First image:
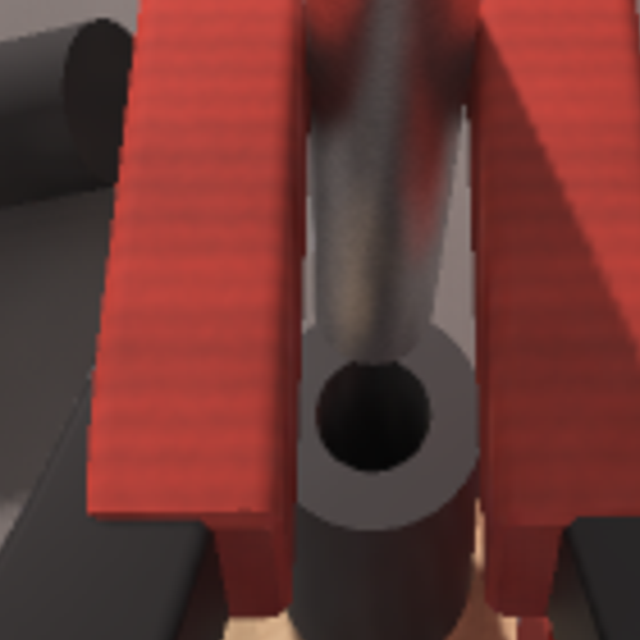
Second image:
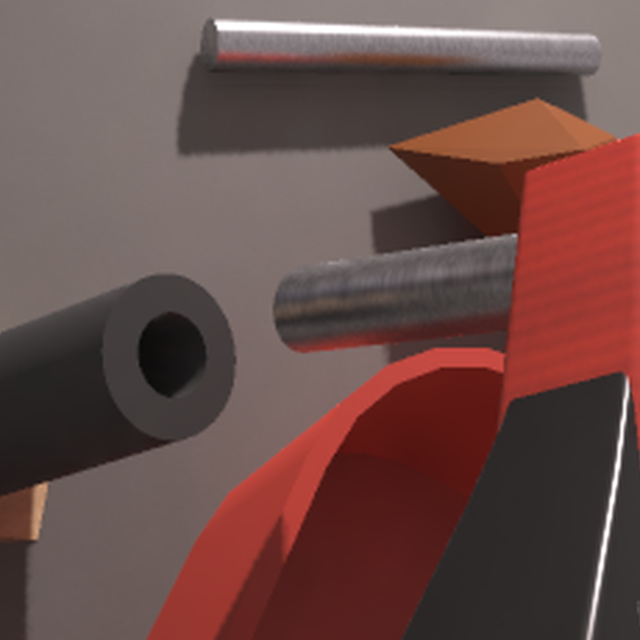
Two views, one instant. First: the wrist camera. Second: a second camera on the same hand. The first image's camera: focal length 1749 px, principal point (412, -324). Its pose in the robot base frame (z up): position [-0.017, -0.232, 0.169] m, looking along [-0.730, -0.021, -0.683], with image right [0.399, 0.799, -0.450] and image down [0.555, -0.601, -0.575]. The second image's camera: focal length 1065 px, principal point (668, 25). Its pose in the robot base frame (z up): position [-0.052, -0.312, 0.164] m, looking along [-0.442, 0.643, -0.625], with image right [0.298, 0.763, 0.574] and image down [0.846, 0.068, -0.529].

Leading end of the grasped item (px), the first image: (373, 302)
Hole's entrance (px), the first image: (373, 413)
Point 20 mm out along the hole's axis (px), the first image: (371, 297)
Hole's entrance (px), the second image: (173, 354)
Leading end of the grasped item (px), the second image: (305, 309)
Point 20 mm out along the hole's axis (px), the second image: (311, 306)
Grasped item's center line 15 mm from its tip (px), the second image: (414, 294)
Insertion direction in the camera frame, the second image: [-0.89, 0.35, 0.30]
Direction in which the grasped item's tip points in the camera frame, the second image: [-0.89, 0.21, 0.41]
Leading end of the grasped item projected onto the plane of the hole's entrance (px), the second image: (174, 354)
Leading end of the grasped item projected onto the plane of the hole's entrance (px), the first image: (375, 412)
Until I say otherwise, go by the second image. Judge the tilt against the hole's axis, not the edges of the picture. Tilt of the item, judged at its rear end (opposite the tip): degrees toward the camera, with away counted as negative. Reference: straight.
5°
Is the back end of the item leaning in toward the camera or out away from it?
toward
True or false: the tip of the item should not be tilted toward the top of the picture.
True
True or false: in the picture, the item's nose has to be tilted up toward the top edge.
False
